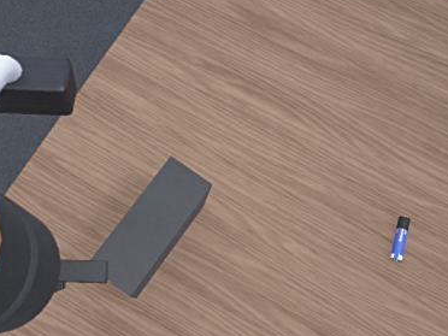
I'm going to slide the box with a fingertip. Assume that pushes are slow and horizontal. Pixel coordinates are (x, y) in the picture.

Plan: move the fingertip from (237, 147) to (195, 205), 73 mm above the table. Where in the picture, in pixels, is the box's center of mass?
(152, 231)

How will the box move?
It slides, and turns clockwise by about 10° (seen from above).
